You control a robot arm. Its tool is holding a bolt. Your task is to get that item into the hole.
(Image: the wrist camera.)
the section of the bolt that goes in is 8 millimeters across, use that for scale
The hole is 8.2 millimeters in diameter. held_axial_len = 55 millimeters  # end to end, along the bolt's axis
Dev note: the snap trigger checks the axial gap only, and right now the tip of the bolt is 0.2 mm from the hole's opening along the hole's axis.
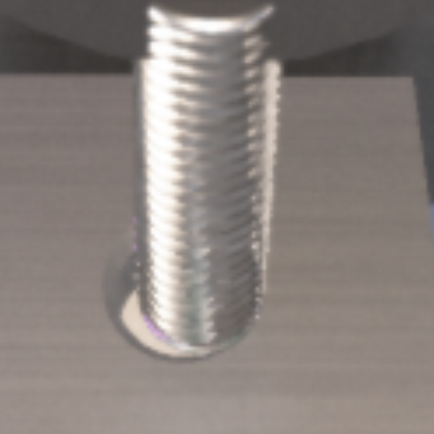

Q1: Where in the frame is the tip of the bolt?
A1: (199, 293)

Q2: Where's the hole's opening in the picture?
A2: (182, 281)

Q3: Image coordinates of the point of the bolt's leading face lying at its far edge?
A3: (200, 235)

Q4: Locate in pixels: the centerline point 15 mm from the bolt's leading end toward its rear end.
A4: (204, 148)

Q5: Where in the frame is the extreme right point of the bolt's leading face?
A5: (262, 294)

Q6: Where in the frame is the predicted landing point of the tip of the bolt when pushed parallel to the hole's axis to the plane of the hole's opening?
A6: (199, 296)

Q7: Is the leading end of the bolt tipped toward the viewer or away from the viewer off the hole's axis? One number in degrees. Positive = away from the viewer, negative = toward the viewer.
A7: 1

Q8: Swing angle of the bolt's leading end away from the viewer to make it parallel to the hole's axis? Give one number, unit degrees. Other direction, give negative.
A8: -1

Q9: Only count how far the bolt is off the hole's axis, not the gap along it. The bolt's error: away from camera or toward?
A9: Toward the camera.

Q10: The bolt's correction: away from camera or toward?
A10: Away from the camera.

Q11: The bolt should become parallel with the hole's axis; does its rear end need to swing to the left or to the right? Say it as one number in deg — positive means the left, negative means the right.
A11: 1

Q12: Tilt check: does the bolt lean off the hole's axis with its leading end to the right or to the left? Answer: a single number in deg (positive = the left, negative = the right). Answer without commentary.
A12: 1
